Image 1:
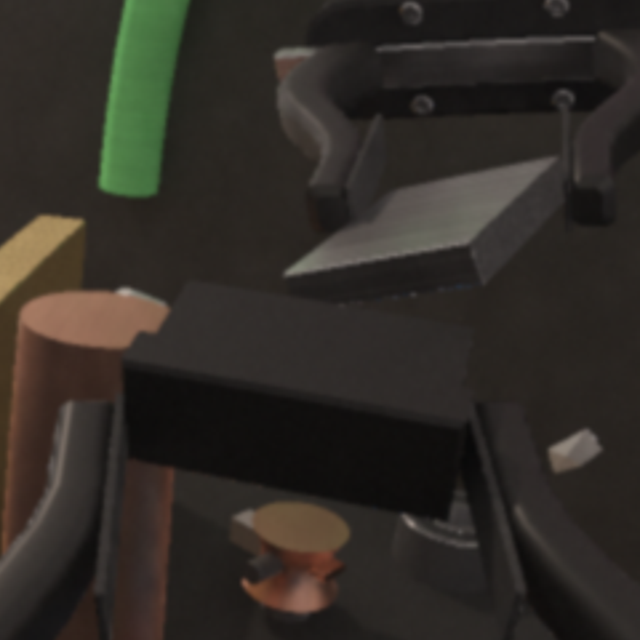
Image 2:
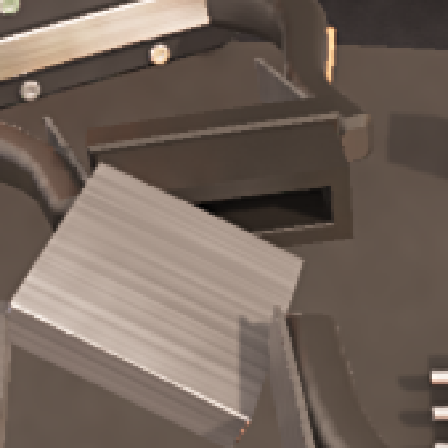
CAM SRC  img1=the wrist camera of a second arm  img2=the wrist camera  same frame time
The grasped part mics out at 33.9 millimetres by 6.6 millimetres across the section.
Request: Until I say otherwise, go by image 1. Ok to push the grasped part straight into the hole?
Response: Not yet. Tilt the grasped part's back end 18° left and 5° farther from the camera, pivoting on its leading end. Roll it 28° counterclockwise, as seen from its back end. Shift the grasped part 3.8 mm left and 7.0 mm farther from the camera. Then push it straight in.

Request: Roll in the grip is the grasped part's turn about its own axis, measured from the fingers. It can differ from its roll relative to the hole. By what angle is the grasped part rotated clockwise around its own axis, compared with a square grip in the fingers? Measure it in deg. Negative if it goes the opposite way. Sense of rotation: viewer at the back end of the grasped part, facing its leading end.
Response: 16

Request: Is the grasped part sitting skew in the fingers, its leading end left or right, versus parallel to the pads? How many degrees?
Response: Left, 20°
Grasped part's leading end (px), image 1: x=378, y=279
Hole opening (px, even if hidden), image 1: x=325, y=343
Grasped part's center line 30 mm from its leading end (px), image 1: x=463, y=204
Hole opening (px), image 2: x=227, y=218
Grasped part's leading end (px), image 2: x=195, y=225
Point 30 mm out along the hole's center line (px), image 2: x=246, y=329
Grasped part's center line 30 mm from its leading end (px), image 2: x=137, y=346
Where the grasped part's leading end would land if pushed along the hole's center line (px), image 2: x=190, y=192
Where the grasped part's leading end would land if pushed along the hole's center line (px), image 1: x=365, y=314

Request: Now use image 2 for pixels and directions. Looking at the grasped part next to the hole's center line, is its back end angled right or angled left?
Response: Left

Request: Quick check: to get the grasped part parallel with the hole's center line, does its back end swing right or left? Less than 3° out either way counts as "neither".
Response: Right
